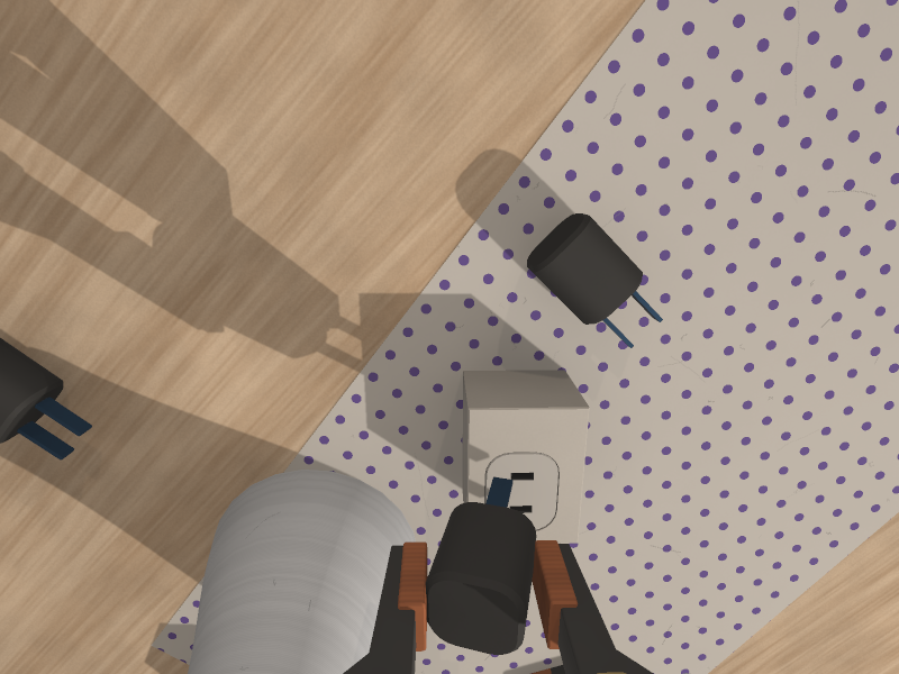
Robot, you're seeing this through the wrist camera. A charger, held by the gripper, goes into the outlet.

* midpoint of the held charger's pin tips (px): (502, 495)
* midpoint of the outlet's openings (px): (521, 493)
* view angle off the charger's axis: 40°
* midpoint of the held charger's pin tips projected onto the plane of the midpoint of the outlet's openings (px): (501, 487)
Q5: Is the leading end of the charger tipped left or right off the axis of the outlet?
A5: right
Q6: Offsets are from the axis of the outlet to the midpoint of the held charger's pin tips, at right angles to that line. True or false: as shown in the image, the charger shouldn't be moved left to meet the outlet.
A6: True
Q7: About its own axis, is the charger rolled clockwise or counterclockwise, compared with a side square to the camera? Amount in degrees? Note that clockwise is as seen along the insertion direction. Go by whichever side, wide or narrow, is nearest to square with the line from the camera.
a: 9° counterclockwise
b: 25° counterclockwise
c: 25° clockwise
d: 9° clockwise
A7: a
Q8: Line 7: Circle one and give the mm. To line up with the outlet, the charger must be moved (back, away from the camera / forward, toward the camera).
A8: Back, away from the camera, 3.9 mm
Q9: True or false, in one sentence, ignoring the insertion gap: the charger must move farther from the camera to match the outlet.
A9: True, it must move farther from the camera.
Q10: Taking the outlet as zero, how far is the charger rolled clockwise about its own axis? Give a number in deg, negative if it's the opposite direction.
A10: 0
